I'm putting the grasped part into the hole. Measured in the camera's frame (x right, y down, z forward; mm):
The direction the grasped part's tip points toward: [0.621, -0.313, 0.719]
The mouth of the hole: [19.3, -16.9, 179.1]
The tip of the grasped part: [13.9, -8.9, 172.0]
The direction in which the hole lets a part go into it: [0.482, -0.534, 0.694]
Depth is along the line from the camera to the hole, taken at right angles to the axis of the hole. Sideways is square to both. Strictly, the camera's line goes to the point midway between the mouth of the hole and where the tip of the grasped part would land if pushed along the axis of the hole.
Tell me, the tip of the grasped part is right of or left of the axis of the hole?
Right
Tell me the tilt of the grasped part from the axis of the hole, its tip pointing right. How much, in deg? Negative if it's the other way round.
14.4
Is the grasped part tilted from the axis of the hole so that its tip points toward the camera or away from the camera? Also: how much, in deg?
Away, 4.5 degrees
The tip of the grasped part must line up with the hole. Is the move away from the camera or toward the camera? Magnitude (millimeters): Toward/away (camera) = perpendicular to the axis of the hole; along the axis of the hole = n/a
Toward, 1 mm
